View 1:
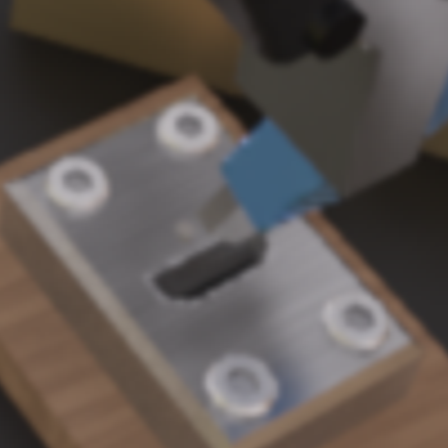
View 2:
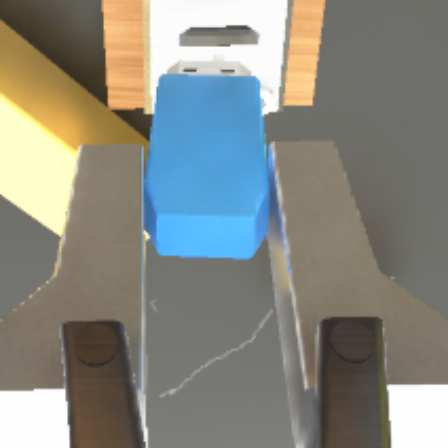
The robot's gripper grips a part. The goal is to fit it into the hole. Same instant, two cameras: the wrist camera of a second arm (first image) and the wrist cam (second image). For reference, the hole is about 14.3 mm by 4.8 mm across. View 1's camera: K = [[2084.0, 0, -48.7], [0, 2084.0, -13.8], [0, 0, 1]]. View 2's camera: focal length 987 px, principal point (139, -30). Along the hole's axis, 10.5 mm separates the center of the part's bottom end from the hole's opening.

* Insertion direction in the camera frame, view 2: [0.00, -0.61, 0.79]

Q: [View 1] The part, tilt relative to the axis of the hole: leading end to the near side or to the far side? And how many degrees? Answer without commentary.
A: Far side, 8 degrees
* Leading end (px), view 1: (258, 207)
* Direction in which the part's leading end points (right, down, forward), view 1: [-0.30, 0.46, 0.83]
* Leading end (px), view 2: (209, 71)
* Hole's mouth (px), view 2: (219, 35)
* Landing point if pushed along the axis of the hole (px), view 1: (240, 266)
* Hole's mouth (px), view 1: (214, 266)

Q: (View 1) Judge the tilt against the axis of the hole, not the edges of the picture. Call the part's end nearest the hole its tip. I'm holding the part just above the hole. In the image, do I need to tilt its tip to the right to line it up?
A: Yes

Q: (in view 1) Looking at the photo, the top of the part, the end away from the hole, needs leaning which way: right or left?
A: left
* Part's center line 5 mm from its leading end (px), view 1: (279, 188)
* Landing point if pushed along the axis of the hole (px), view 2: (205, 30)
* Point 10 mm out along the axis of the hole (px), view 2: (223, 75)

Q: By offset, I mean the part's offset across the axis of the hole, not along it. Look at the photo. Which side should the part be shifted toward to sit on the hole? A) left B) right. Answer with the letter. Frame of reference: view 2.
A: B
